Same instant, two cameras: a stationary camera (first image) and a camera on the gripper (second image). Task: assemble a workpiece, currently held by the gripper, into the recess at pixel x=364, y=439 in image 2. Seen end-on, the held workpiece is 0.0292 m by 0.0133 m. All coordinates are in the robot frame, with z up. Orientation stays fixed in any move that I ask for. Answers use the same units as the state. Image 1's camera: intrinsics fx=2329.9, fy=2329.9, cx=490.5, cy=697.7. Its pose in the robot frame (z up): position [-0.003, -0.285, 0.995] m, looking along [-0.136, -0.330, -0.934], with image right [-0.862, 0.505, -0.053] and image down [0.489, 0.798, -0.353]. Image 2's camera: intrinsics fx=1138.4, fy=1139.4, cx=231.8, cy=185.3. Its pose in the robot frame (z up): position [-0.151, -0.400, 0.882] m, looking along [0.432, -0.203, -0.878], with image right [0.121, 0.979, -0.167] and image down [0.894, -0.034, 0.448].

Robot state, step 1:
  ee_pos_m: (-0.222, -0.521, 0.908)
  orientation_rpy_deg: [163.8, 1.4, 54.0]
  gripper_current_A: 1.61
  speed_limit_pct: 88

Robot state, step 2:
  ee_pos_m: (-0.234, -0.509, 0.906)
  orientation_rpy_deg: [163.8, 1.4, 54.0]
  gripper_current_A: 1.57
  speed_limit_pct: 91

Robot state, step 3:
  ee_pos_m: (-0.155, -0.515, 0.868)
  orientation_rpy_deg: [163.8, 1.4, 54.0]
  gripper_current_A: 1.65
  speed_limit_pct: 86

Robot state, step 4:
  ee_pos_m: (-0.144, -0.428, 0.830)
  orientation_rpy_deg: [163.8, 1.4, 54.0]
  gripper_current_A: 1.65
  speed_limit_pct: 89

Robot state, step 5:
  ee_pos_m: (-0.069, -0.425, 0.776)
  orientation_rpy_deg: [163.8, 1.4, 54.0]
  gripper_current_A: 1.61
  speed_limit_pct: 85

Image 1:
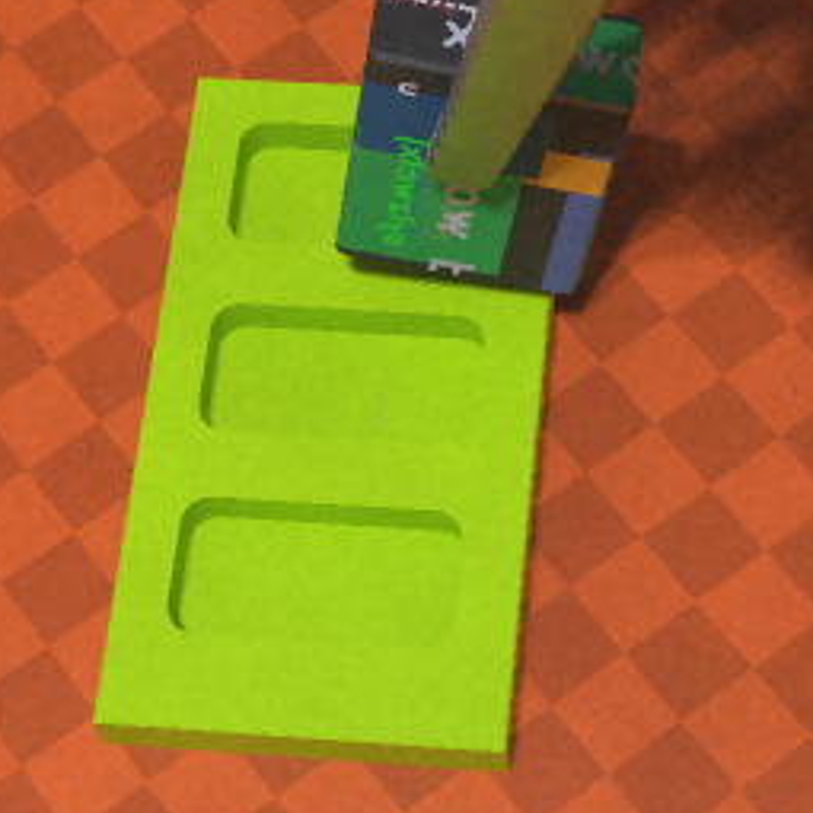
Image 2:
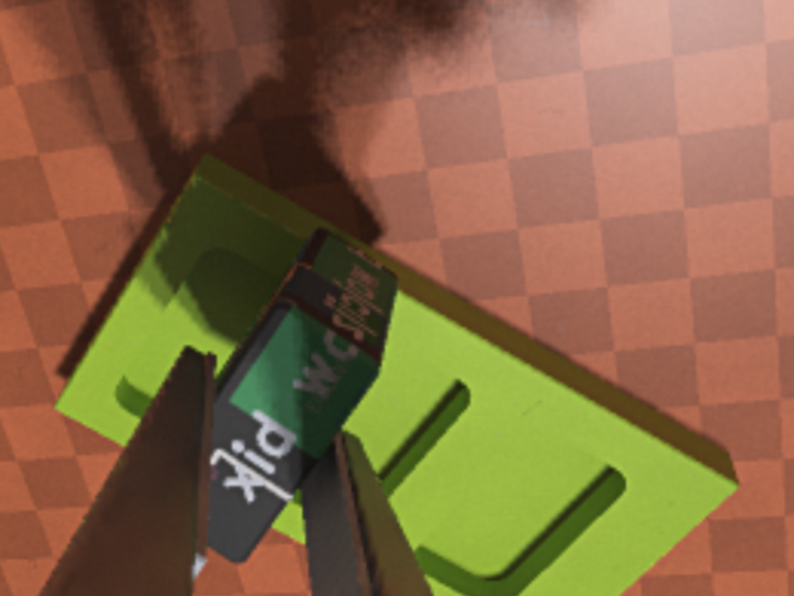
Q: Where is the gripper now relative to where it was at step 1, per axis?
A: (0.153, 0.096, -0.132)
